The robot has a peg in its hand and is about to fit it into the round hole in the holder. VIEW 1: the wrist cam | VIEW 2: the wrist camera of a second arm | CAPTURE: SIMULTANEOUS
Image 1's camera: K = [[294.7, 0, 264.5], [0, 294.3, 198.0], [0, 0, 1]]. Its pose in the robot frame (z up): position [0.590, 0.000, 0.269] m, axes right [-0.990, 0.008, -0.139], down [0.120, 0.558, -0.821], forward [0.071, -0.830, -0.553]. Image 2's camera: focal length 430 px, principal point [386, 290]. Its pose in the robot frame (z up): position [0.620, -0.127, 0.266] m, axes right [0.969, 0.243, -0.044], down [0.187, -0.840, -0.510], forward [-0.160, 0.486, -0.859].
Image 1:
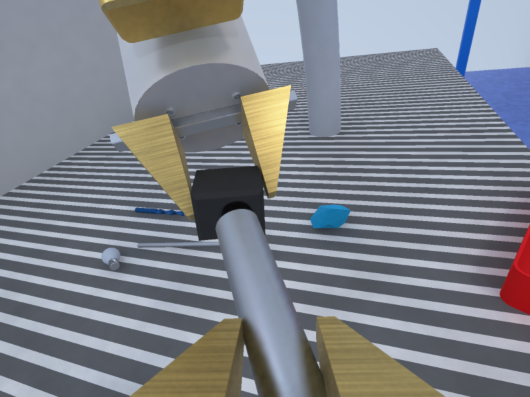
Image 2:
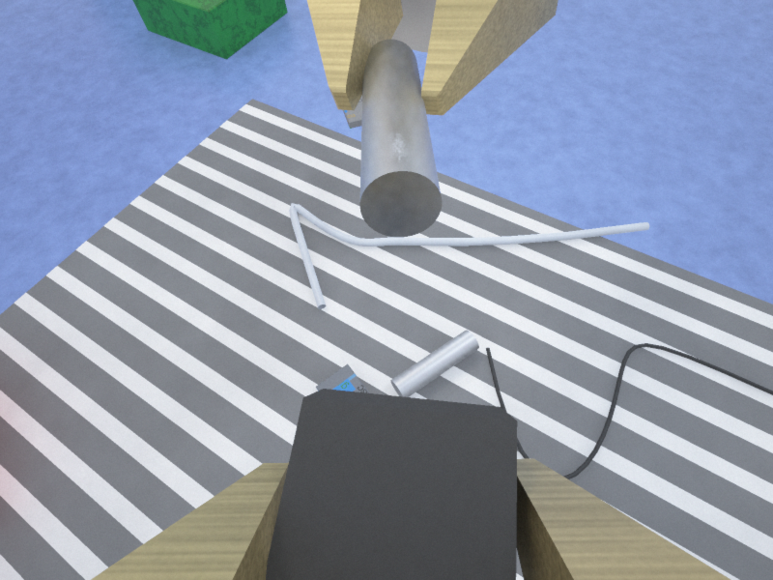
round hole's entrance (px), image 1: [237, 216]
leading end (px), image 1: [237, 225]
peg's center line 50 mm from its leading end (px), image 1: [291, 388]
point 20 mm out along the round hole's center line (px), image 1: [238, 243]
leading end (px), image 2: [400, 206]
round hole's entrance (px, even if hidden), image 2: [395, 408]
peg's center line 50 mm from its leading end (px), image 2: [391, 83]
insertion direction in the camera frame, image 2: [-0.14, 0.89, -0.43]
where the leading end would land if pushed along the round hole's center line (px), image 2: [374, 384]
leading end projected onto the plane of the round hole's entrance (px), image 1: [236, 184]
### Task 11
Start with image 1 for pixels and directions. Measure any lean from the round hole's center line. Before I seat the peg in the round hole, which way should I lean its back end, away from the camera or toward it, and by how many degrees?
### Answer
Toward the camera, by 13 degrees.
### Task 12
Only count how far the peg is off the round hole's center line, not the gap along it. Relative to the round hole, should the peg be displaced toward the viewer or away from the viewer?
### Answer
Away from the viewer
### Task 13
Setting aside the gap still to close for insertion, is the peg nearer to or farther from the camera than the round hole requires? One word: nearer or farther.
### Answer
nearer
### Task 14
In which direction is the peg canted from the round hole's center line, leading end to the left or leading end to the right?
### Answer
left
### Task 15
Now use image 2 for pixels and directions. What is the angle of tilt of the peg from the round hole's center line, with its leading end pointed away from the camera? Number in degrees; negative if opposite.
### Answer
-16
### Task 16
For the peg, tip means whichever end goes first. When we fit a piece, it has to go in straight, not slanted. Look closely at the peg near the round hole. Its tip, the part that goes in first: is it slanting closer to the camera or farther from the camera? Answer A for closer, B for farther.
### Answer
A
